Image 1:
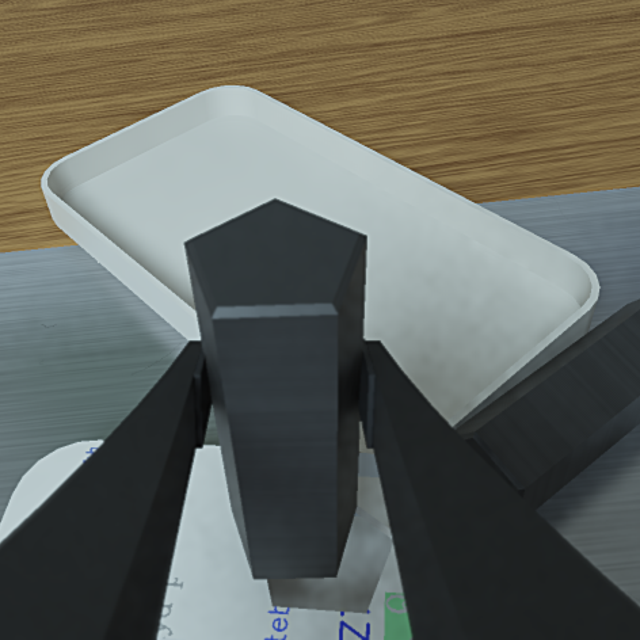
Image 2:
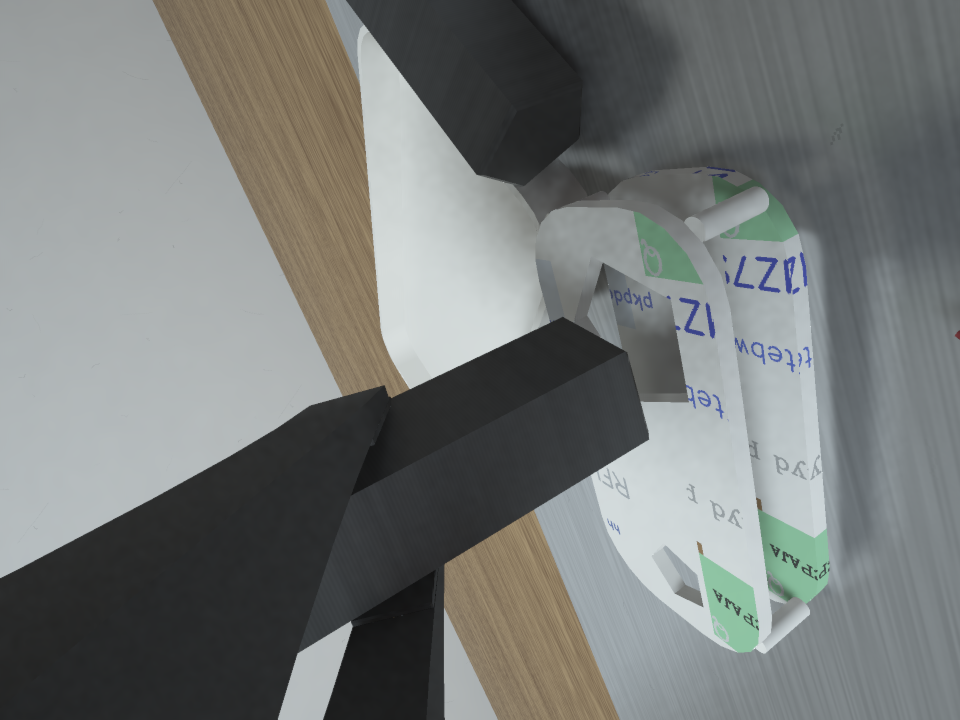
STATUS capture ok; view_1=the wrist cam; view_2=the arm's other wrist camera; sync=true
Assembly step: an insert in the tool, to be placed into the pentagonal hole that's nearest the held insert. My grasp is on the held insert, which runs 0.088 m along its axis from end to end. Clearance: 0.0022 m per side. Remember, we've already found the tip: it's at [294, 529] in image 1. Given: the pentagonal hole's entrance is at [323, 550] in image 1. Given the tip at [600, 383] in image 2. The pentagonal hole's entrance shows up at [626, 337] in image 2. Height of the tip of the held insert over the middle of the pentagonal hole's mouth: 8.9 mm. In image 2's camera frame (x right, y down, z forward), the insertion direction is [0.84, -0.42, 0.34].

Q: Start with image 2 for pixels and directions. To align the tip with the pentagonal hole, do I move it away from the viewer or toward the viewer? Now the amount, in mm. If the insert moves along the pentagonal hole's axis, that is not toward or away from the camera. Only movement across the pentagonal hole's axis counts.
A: 4 mm toward
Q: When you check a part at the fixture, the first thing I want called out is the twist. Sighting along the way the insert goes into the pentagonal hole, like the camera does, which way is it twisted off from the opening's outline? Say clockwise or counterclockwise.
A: counterclockwise
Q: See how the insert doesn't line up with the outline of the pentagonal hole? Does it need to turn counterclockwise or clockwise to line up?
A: clockwise
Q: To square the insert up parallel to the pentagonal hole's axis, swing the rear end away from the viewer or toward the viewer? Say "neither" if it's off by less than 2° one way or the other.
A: neither
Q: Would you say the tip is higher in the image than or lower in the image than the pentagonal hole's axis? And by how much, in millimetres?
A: 6 mm lower
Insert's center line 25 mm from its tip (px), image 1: [290, 471]
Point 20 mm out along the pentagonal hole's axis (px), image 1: [320, 507]
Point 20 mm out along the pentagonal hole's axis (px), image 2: [551, 378]
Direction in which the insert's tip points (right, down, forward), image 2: [0.84, -0.40, 0.36]
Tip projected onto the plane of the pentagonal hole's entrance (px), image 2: [631, 365]
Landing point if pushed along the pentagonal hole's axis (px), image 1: [296, 547]
